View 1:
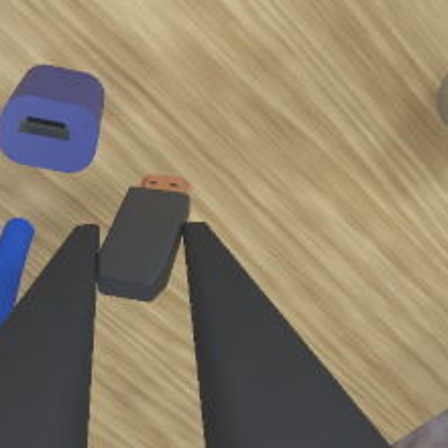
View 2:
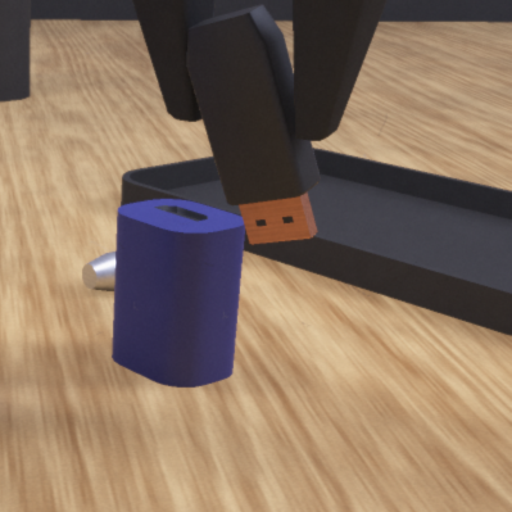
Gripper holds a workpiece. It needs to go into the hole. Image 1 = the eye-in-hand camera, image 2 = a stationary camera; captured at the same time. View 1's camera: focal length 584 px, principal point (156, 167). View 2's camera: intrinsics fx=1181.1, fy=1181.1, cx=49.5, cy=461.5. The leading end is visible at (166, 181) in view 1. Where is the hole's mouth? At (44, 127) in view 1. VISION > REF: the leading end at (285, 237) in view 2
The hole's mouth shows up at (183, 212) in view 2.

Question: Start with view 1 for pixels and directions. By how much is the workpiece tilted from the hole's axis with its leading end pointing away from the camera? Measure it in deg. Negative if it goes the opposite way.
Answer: -15

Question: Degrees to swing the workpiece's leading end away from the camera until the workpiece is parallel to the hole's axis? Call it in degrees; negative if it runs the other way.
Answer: 15
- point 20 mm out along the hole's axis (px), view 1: (33, 155)
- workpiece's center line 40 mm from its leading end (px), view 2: (229, 33)
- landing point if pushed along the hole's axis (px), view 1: (166, 175)
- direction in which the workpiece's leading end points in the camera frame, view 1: [0.25, -0.58, 0.78]
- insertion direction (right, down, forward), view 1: [-0.03, -0.41, 0.91]

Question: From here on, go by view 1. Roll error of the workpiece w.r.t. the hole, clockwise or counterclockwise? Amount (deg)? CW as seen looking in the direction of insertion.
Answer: counterclockwise, 13°
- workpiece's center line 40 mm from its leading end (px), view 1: (128, 279)

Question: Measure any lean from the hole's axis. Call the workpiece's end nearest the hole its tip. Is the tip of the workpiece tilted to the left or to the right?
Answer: The tip is tilted to the right.

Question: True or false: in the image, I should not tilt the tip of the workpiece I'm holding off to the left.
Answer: False

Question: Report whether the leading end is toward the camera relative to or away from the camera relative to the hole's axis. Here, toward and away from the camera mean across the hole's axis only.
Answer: away

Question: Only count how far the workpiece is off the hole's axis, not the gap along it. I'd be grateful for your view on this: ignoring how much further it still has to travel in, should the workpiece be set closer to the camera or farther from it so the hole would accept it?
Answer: closer
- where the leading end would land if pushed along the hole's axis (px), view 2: (283, 258)

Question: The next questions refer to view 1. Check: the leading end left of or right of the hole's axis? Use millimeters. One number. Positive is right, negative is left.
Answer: 37.0

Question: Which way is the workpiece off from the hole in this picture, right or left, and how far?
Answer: Right, 37.0 mm
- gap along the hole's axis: 4.2 mm
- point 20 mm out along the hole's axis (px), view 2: (189, 121)

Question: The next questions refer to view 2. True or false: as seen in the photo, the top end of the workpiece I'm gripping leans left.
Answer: True

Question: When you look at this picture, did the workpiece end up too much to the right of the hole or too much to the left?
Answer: right

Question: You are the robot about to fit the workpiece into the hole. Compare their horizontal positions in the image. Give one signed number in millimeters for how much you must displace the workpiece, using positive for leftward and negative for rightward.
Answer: +21.6 mm
